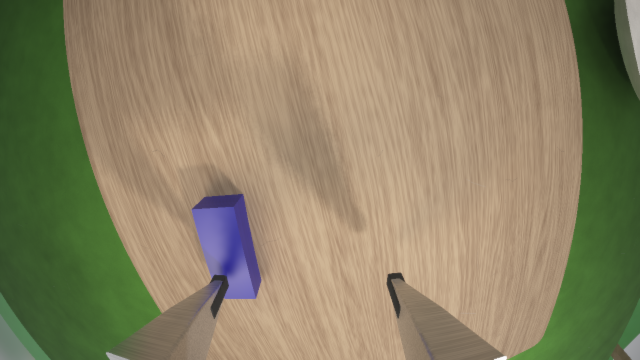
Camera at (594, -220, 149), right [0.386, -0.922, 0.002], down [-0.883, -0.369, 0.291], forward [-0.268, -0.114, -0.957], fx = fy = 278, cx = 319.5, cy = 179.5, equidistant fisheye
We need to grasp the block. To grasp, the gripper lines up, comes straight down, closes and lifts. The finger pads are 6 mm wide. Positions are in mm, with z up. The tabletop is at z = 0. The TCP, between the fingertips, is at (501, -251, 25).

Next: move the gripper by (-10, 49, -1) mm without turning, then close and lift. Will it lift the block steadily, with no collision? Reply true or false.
false
